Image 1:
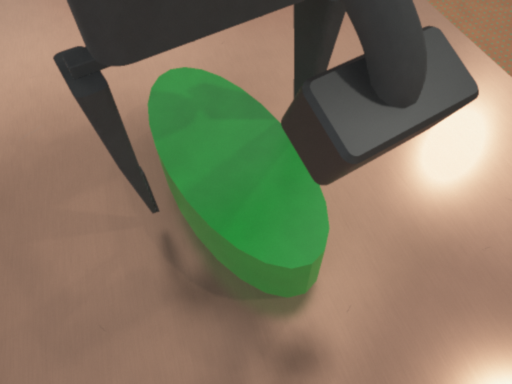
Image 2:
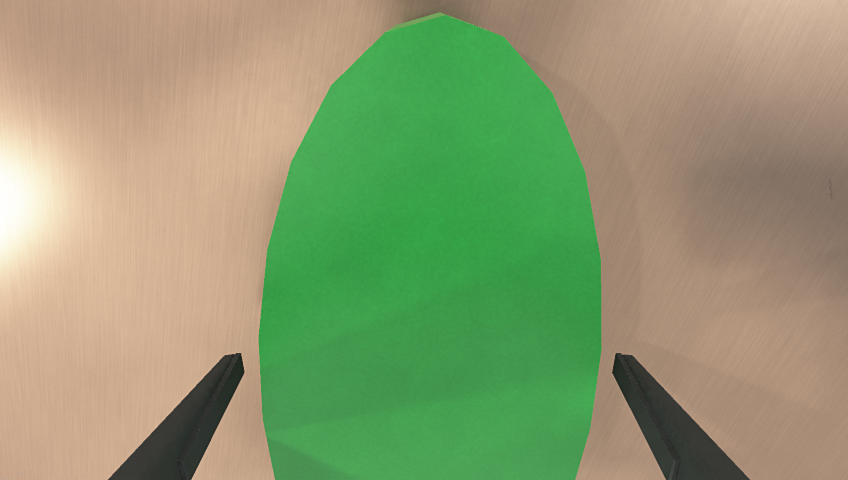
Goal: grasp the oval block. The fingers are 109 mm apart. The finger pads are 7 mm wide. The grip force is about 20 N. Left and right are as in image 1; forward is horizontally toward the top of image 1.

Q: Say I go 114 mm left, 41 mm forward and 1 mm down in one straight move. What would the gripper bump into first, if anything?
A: The oval block
